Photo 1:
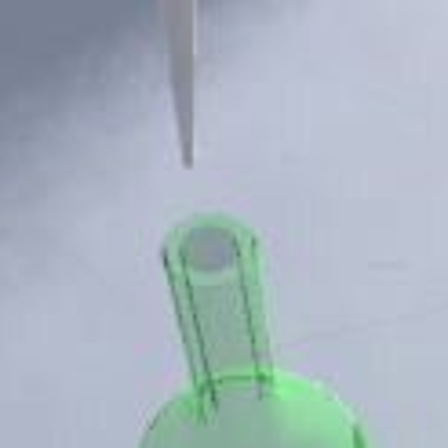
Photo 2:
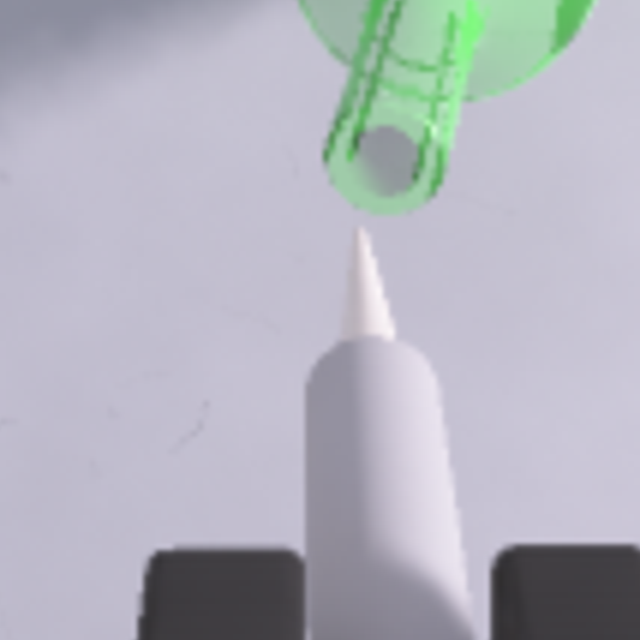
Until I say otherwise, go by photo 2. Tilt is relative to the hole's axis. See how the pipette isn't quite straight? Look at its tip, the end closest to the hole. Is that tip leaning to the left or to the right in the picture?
Left

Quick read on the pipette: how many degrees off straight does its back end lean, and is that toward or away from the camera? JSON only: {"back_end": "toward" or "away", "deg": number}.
{"back_end": "toward", "deg": 10}

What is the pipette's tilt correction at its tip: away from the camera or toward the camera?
The tip needs 10° toward the camera.

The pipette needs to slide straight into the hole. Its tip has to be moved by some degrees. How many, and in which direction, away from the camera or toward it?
10 degrees, toward the camera.
